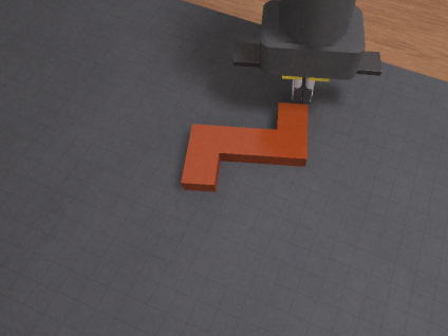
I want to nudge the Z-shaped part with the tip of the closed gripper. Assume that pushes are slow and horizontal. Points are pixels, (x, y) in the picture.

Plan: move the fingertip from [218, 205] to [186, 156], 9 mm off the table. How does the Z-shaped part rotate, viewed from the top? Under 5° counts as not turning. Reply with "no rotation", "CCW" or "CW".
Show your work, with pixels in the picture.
In the picture, it goes mostly up.
The center of mass is at [248, 145].
The push's line passes left of the center of mass.
Pushing up, left of the center of mass, turns it clockwise.
Answer: CW
